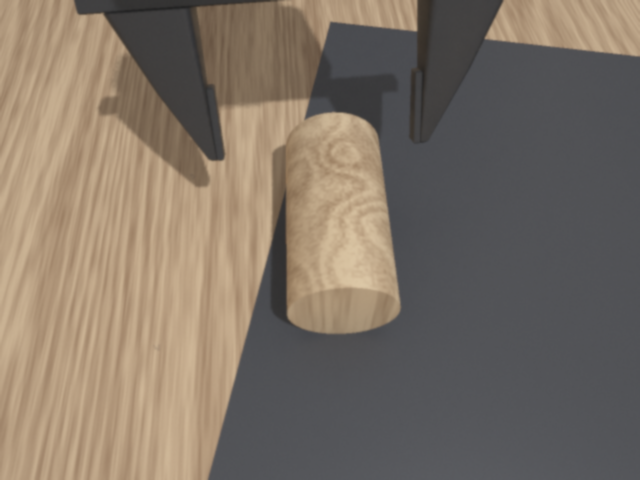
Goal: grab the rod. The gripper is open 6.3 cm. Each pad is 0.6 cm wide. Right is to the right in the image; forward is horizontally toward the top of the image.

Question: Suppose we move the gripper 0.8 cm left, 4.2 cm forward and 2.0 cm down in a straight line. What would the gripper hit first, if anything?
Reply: Nothing
